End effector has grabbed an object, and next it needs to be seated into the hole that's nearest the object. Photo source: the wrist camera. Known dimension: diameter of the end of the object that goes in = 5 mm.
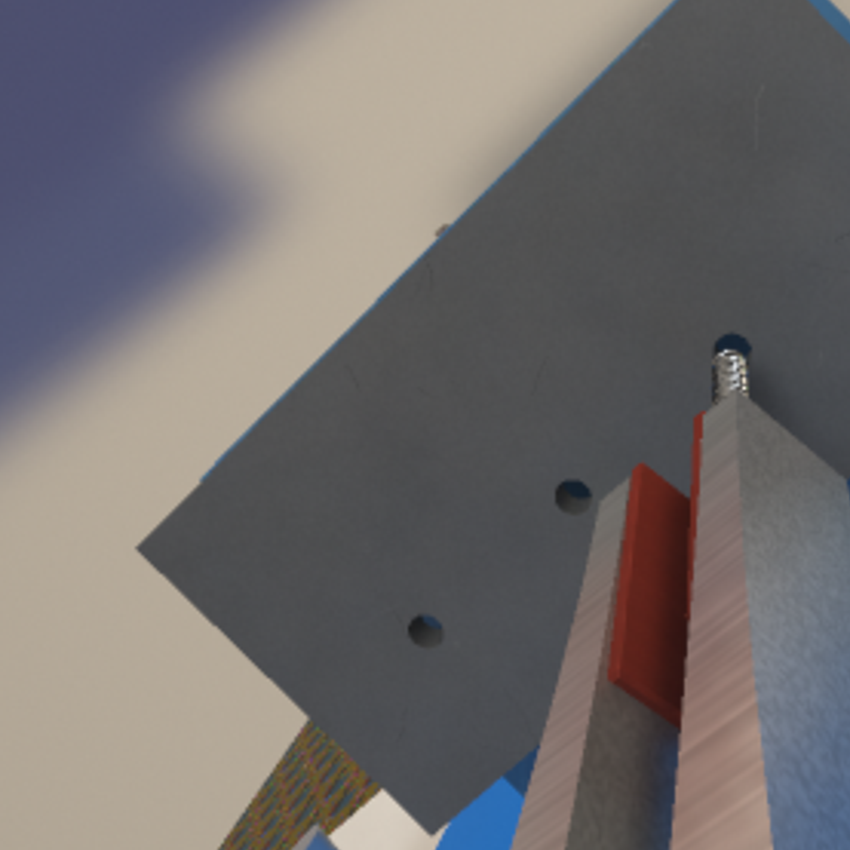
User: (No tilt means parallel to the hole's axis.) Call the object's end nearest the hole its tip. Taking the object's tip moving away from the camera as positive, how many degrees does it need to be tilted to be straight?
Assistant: 12°
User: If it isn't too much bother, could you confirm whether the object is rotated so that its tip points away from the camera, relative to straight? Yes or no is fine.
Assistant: No
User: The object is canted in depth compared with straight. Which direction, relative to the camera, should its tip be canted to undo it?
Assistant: Away from the camera
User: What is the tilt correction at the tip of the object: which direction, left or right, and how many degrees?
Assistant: Right, 7°
